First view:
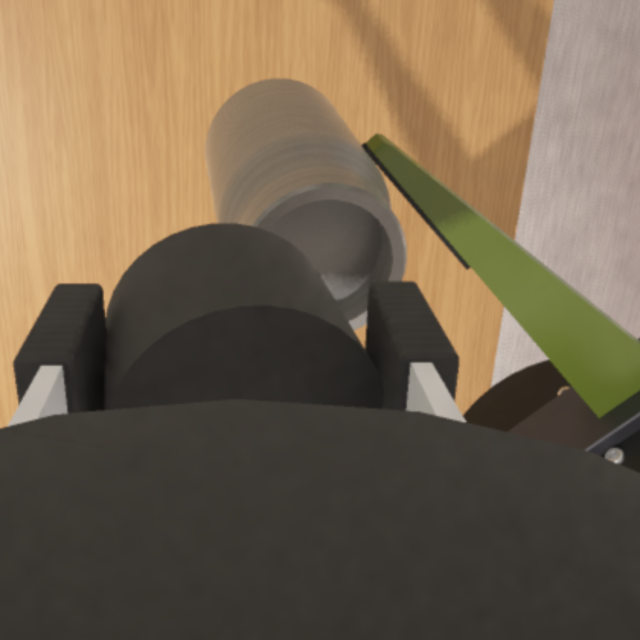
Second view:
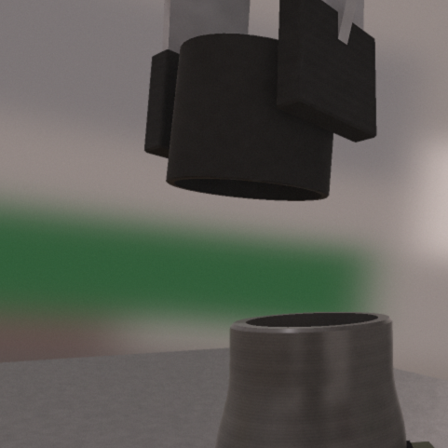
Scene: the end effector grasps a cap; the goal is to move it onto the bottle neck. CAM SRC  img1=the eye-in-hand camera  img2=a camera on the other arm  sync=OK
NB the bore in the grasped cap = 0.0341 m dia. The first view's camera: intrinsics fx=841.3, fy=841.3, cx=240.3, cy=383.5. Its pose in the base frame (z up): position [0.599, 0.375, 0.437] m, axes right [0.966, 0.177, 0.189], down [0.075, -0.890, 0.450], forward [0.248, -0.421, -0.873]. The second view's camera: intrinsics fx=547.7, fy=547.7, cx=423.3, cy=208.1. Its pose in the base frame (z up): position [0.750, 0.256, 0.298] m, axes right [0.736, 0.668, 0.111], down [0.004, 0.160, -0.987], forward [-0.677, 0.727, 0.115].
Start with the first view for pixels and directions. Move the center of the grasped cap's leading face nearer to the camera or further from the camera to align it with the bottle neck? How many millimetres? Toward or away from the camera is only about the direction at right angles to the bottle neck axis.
Further, 8 mm

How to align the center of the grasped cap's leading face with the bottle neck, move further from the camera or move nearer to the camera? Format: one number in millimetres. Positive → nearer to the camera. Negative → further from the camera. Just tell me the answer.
-8

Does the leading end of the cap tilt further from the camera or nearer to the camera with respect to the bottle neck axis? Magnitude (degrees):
Further, 2°

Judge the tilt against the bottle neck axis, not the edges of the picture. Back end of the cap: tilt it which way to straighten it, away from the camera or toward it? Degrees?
Away from the camera, 2°

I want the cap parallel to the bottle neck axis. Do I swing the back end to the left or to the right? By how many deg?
Left, 4°
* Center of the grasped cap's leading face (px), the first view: [220, 333]
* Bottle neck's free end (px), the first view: [324, 266]
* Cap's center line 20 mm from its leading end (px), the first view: [237, 393]
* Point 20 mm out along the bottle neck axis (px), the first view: [343, 314]
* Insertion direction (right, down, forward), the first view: [-0.09, -0.53, 0.84]
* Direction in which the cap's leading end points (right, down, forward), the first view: [-0.14, -0.48, 0.86]
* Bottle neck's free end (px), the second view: [313, 319]
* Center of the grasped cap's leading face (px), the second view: [250, 190]
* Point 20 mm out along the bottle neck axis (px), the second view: [313, 224]
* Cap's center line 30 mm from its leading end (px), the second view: [261, 71]
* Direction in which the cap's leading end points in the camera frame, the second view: [-0.05, 0.99, -0.11]
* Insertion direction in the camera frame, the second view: [0.02, 1.00, -0.09]
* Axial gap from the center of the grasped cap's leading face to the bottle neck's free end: 29 mm
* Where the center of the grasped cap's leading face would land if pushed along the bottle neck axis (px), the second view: [249, 314]
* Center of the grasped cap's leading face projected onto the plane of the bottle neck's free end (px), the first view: [209, 259]
